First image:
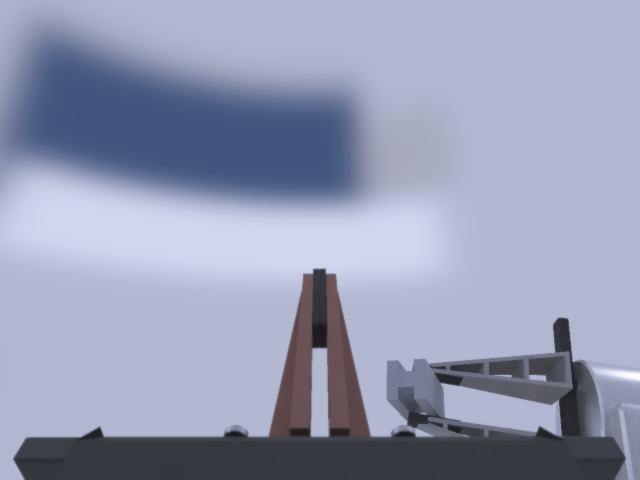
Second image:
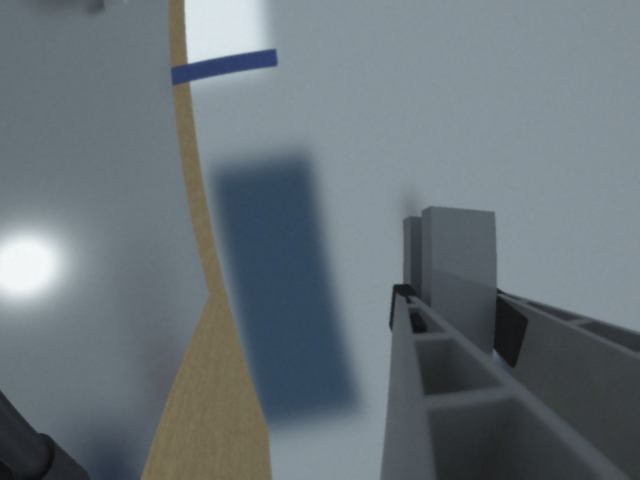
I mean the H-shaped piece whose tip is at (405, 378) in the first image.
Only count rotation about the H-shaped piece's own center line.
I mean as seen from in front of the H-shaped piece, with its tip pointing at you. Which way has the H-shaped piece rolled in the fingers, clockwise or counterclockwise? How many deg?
counterclockwise, 6°
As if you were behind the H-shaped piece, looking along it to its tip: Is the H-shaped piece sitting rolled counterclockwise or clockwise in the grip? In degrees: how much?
clockwise, 6°
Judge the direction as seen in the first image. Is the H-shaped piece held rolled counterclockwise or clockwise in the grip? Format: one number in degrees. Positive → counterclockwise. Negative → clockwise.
+6
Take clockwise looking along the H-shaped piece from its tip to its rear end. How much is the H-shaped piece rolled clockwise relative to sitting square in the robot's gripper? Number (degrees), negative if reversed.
-6
